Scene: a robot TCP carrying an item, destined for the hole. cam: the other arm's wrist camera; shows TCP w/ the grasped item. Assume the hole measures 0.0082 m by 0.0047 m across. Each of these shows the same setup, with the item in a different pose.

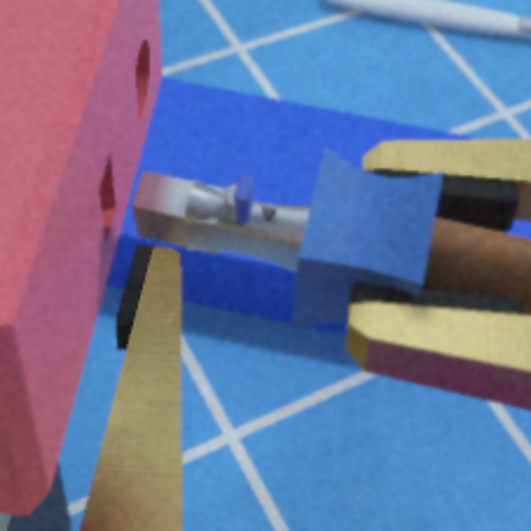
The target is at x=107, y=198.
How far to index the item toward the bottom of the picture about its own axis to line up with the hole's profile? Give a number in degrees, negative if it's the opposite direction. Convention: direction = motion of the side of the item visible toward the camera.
-16

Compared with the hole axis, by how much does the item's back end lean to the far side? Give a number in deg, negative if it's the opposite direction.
-2

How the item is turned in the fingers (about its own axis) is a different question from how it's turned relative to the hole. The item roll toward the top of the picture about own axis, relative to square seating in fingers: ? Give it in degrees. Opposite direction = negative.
-16

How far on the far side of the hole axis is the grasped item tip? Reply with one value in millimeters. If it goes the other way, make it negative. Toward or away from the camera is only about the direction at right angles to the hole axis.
1.2
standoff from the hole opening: 2.9 mm

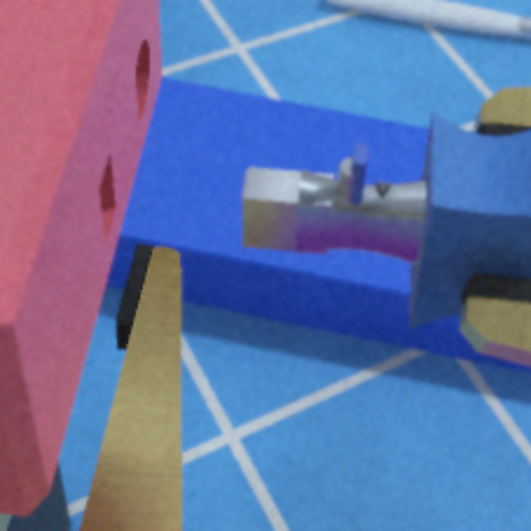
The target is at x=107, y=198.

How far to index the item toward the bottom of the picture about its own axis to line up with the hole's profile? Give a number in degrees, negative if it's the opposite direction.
-1

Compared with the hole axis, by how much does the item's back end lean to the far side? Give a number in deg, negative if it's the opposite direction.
0

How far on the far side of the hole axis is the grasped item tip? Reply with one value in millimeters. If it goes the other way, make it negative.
-2.5
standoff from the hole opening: 13.1 mm

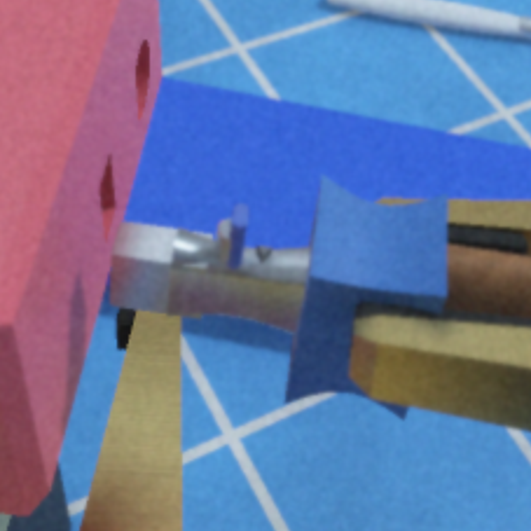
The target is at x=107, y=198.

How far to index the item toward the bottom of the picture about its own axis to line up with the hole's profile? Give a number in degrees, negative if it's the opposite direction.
2

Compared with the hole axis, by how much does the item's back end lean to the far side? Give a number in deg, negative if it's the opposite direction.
3

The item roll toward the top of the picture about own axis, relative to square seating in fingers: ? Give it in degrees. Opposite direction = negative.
-19

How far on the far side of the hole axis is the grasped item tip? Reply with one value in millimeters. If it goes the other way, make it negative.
-9.0
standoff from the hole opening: 3.0 mm

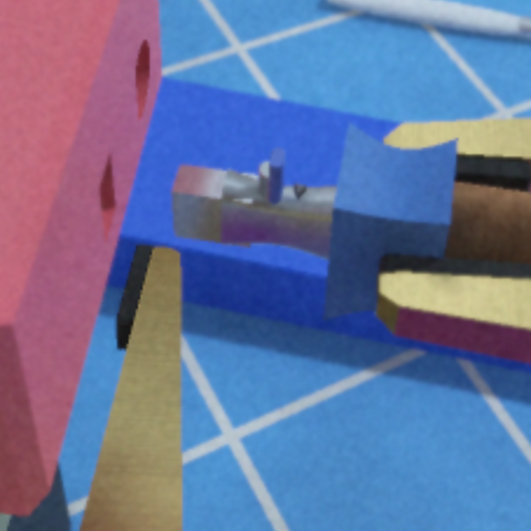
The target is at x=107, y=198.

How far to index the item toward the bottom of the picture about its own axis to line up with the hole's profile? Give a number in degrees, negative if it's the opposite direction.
-1

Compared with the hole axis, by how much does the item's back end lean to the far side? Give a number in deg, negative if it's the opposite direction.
-3

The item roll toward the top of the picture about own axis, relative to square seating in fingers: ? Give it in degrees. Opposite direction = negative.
3

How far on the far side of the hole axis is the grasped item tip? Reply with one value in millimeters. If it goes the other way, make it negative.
8.9
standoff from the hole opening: 5.3 mm

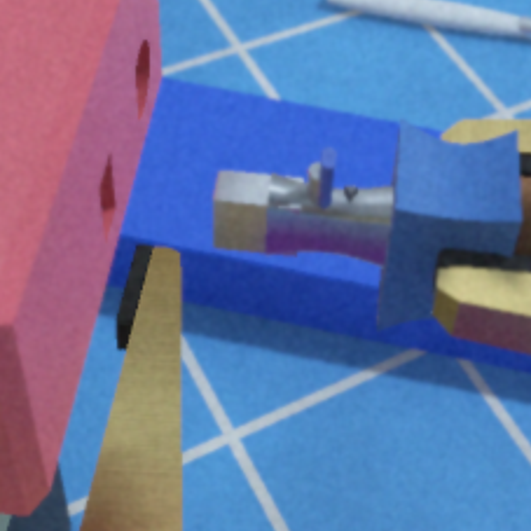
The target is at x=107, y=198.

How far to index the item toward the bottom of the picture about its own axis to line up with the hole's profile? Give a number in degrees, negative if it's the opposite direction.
0

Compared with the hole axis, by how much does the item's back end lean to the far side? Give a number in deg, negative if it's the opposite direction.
0

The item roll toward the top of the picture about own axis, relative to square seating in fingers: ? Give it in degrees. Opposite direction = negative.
0

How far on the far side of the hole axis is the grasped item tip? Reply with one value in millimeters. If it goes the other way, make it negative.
0.0
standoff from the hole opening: 10.3 mm
